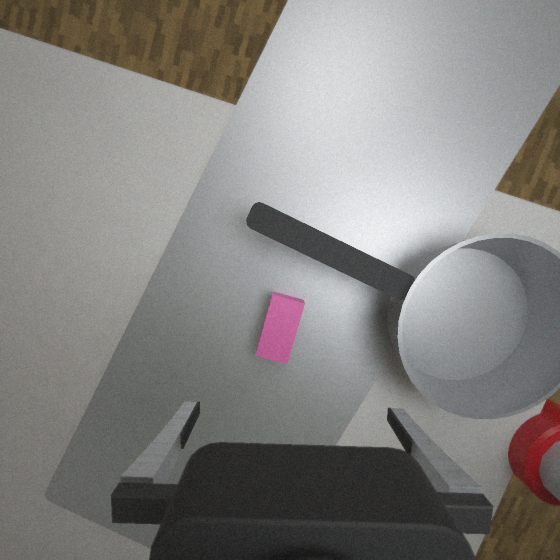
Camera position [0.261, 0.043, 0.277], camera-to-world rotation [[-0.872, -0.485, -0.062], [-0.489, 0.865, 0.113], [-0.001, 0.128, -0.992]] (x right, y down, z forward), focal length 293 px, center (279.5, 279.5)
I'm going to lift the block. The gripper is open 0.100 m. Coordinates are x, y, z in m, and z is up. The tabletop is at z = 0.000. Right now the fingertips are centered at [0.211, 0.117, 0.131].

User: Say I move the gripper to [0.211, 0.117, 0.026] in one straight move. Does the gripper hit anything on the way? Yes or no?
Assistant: No

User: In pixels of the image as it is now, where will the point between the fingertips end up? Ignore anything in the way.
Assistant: [288, 343]

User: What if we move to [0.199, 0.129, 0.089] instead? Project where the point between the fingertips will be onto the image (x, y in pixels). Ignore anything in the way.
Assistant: [297, 397]

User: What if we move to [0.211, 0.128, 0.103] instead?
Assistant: [283, 400]

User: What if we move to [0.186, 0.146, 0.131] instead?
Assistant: [308, 473]

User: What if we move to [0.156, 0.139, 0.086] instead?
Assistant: [342, 435]

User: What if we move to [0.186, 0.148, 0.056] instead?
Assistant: [297, 402]

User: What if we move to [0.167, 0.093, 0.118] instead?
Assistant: [380, 398]

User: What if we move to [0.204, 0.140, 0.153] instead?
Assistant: [283, 485]

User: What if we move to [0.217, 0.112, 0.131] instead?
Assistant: [288, 397]
